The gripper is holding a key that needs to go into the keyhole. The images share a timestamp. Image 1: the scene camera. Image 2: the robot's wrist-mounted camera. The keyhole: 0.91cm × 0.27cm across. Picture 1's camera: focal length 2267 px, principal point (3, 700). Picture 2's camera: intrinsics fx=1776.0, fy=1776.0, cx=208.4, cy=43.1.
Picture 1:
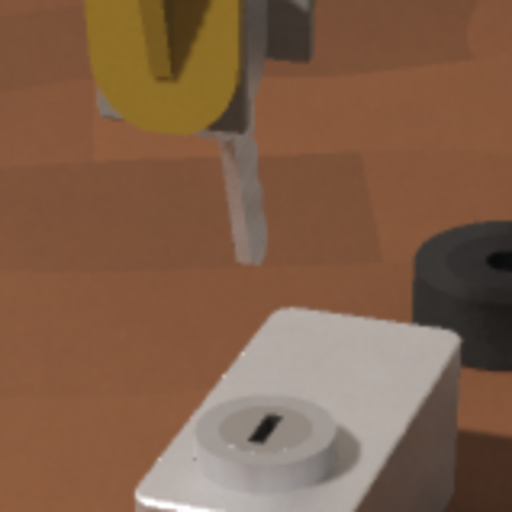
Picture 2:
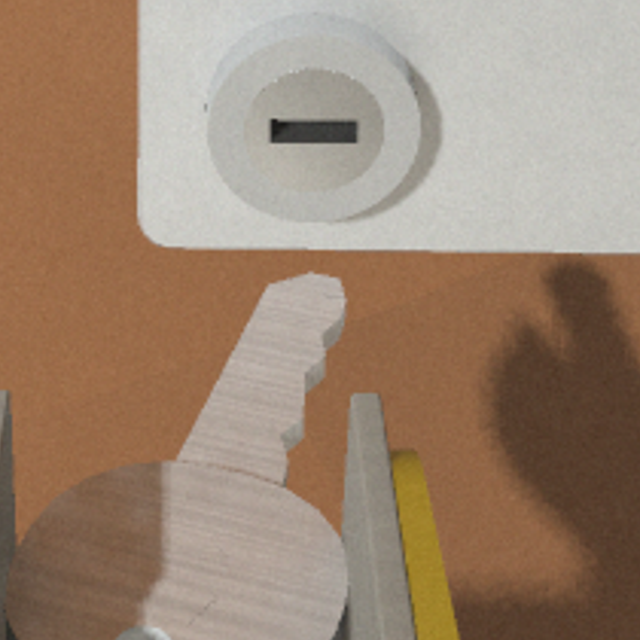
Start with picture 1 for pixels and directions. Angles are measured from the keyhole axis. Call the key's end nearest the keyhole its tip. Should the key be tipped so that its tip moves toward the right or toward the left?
Its tip should move toward the left.
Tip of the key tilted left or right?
Right
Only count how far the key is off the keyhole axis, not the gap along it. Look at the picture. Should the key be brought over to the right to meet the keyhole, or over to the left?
right
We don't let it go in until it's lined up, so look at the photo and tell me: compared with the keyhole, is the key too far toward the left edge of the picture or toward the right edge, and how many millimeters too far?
Toward the left edge, 1.2 mm
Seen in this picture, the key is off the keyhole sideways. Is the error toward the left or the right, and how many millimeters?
Toward the left, 1.2 mm
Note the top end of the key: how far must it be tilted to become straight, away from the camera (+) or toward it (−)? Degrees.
18°
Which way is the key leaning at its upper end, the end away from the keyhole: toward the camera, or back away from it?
Toward the camera
